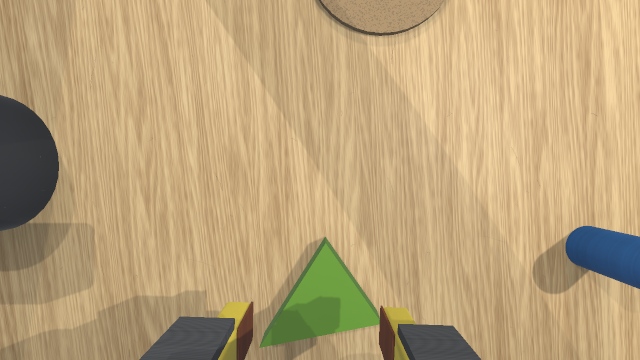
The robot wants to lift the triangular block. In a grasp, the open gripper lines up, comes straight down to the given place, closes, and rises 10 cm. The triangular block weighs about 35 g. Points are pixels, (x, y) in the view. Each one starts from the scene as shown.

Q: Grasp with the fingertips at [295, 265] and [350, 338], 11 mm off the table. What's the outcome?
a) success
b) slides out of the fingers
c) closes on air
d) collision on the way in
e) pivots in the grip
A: a

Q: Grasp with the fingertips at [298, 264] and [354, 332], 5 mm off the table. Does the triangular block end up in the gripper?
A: Yes.

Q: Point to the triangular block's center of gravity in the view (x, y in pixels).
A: [322, 298]

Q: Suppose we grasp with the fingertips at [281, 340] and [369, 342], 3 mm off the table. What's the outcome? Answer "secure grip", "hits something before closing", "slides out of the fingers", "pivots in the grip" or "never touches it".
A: hits something before closing

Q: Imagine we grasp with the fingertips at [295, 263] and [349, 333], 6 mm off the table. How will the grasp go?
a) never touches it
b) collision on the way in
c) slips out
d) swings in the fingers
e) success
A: e

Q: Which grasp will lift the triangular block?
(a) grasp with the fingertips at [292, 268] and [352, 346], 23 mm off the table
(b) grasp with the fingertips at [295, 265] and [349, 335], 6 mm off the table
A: (b)
